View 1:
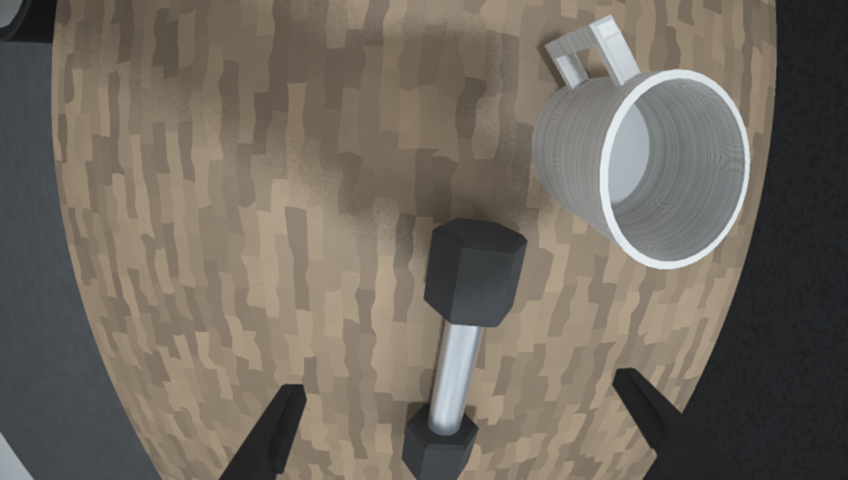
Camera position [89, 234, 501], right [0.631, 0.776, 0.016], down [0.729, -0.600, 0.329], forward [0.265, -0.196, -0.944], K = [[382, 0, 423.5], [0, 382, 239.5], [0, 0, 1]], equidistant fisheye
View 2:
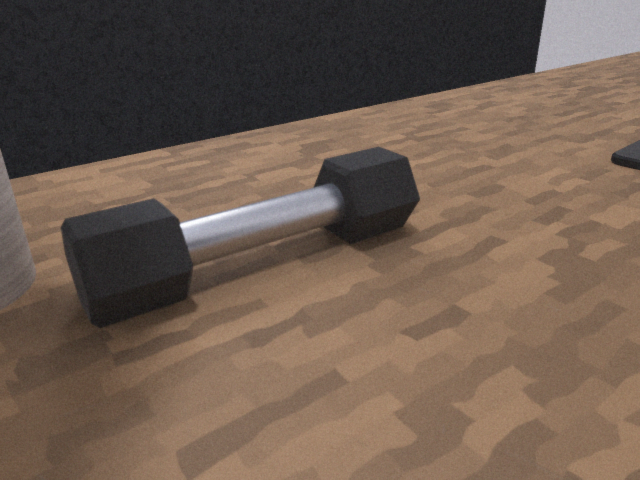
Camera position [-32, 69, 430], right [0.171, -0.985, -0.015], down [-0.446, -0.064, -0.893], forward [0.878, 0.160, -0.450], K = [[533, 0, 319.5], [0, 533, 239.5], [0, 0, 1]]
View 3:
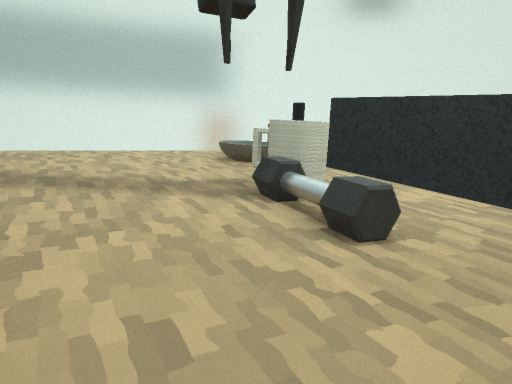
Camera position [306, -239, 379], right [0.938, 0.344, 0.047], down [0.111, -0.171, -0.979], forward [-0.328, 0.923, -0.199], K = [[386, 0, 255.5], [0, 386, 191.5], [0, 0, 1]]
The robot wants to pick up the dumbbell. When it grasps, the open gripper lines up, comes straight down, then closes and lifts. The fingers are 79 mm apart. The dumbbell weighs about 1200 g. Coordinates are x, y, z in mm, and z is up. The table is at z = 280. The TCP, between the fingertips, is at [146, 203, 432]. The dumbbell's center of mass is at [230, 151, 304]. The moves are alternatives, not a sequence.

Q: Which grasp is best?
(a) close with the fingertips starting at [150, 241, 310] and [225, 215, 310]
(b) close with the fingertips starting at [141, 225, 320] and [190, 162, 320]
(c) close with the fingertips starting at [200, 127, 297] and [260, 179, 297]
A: (c)

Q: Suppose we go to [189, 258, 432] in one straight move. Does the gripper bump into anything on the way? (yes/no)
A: no

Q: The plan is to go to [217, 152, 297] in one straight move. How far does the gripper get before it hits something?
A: All the way

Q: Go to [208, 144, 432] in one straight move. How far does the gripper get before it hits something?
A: All the way
